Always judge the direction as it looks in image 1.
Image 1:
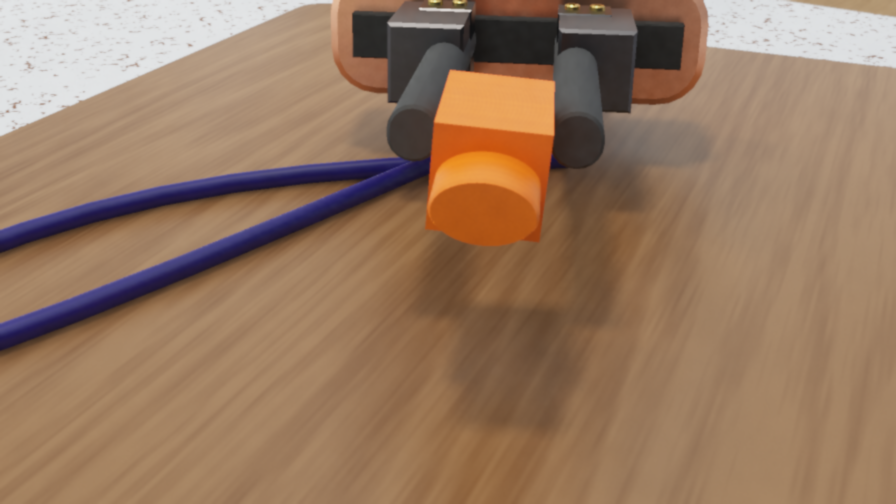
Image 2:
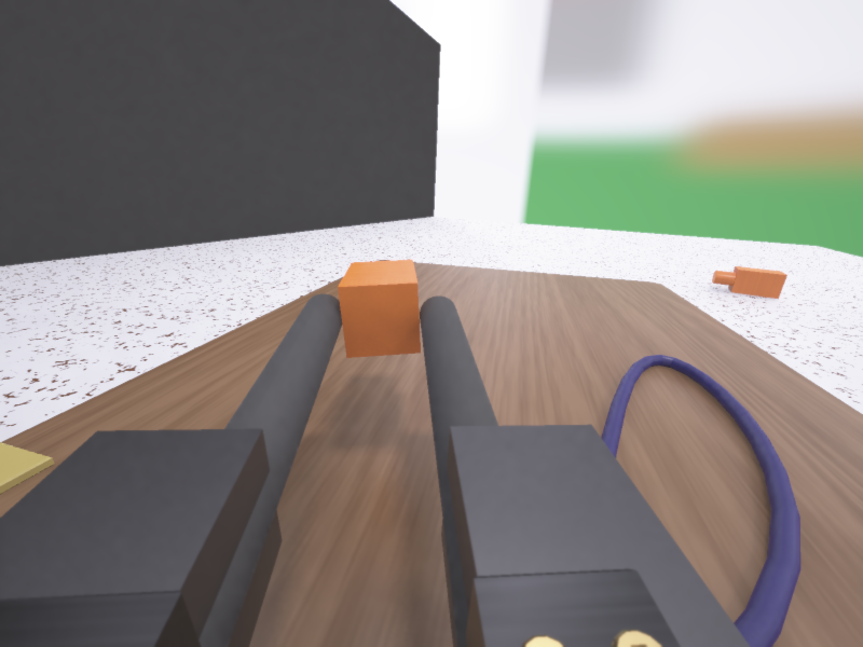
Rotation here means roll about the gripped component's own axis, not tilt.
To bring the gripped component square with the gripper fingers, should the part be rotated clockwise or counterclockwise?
counterclockwise
